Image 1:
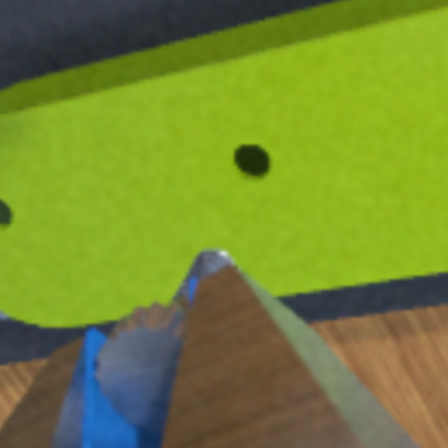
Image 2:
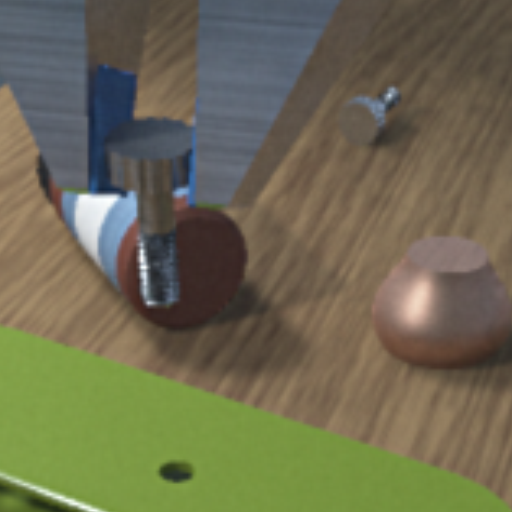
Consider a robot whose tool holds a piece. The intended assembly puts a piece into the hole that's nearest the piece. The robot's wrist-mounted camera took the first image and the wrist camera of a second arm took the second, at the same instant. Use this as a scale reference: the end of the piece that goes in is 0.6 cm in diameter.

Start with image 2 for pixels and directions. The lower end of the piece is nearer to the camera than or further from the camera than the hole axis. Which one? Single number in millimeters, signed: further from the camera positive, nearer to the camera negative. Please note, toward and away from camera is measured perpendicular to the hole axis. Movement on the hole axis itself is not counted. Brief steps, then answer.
Image 2: tip at [161, 297], hole at [176, 471]
Image 1: tip at [214, 268], hole at [251, 162]
Let g be the gap along the axis, d the offset away from image 2's camera, and s the offset to the right in image 2
s ≈ -1.5 mm
In image 2 it looks 28.3 mm out along the axis: 0.81 g + 0.58 d = 28.3
In image 1 it looks 0.9 mm across the axis (right is positive): 0.95 d - 0.33 s = 0.9
Solving: g = 34.6 mm, d = 0.4 mm
Answer: 0.4
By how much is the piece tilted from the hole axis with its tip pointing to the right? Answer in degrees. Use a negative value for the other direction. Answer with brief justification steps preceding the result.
Tip at [161, 297]
20 mm back along its center line: [154, 183]
If it were straight, that would be at [156, 180]
The difference has a component of 2.3 px to the left
At about 6.59 px/mm, that's 2.3 / 6.59 = 0.3 mm
Its back end leans asin(0.3 / 20) = 1° that way, so its tip points to the right
Answer: 1
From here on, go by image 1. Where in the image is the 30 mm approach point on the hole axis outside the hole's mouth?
[212, 256]
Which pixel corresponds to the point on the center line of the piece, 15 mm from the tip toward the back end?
[185, 325]
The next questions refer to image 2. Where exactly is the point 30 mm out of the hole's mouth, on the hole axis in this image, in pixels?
[171, 322]
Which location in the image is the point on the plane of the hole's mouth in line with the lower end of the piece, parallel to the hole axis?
[168, 470]
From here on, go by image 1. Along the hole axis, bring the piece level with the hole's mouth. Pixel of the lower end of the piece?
[259, 158]
